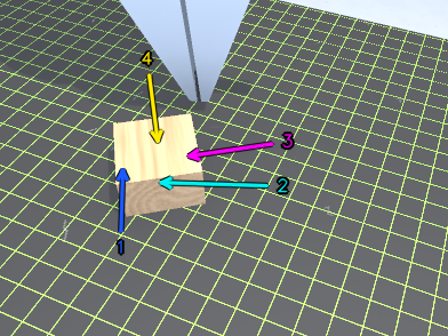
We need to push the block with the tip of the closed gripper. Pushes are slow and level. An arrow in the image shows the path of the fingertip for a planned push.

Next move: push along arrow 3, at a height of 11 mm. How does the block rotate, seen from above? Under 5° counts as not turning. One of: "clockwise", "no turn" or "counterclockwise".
no turn
